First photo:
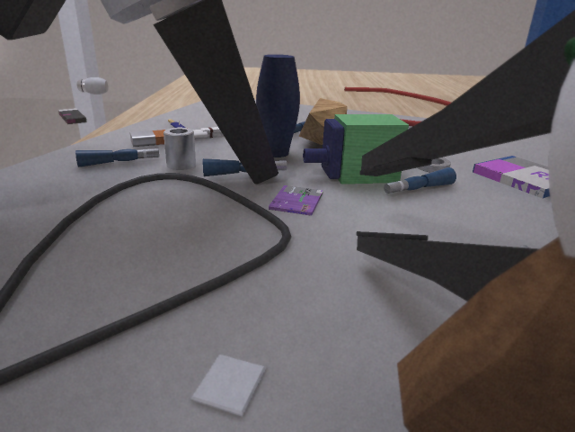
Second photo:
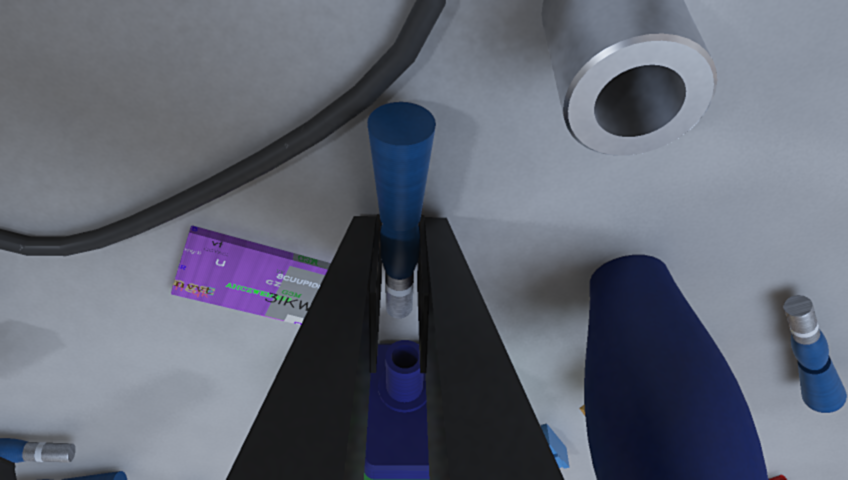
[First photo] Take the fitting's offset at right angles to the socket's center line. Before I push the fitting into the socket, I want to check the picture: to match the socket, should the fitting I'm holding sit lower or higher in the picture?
higher
